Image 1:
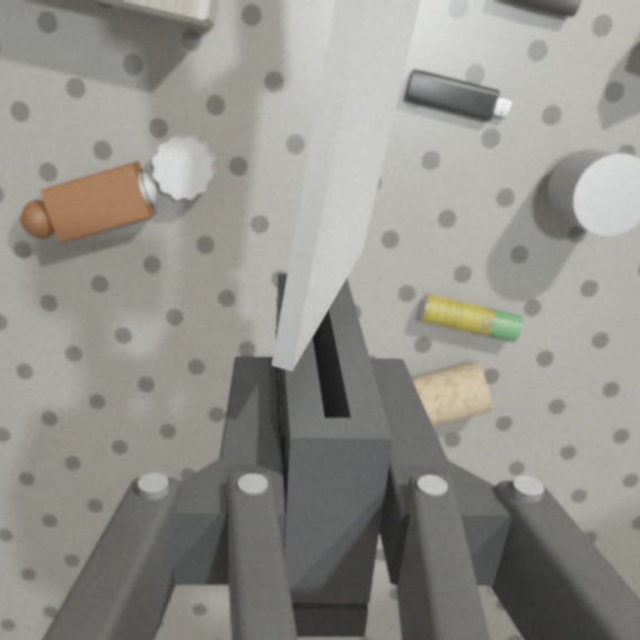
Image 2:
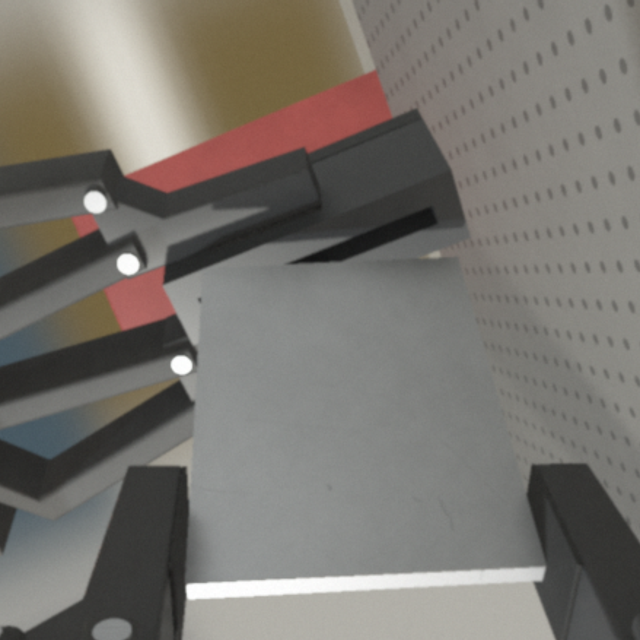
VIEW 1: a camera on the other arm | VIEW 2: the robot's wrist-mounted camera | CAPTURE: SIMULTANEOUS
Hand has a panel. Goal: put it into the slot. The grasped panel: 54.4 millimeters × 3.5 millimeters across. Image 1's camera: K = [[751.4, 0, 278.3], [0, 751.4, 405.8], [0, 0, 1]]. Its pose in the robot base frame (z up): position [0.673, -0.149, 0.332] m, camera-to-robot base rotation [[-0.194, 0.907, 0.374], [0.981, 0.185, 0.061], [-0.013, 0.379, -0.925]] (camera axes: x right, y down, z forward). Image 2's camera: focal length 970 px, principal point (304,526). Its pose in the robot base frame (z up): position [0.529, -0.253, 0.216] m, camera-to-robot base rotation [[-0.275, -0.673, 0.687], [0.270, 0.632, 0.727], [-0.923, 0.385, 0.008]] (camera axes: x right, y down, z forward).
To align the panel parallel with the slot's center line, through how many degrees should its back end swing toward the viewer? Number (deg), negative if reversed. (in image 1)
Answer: -3
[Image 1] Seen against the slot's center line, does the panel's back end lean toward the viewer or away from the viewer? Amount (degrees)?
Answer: toward, 3°
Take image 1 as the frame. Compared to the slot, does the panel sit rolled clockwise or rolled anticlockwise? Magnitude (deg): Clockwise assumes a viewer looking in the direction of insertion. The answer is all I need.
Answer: clockwise, 19°
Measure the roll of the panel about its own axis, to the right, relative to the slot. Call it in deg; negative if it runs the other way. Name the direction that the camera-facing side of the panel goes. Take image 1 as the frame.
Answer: -19
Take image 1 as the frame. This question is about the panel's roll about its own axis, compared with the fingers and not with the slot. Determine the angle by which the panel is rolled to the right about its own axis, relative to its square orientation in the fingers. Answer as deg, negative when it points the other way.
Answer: 3
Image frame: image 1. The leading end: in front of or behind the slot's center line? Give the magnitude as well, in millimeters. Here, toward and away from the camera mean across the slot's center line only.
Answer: behind, 3 mm
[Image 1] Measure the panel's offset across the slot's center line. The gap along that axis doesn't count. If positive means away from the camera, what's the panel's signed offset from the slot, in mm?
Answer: +3 mm
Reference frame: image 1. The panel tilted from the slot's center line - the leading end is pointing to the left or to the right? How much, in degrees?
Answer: left, 7°
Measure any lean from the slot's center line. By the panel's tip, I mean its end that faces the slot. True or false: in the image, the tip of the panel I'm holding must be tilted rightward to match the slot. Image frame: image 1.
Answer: True
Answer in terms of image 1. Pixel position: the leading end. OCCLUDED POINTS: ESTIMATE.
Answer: (323,300)
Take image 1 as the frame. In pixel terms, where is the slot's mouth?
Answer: (324,340)
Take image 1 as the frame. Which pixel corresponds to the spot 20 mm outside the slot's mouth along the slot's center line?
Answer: (331,240)
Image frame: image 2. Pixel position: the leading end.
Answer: (330,269)
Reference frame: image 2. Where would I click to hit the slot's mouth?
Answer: (316,261)
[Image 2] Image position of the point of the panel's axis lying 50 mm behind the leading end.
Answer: (347,420)
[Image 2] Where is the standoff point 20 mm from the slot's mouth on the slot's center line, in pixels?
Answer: (323,301)
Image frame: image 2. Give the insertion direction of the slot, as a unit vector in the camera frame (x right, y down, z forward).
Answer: [-0.07, -0.62, 0.78]
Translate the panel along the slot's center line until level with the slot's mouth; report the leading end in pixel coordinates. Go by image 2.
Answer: (327,255)
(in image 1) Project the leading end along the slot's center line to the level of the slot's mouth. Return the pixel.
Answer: (321,333)
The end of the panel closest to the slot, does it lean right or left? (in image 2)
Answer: It leans right.
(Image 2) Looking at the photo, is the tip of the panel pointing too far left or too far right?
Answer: It's pointing too far right.
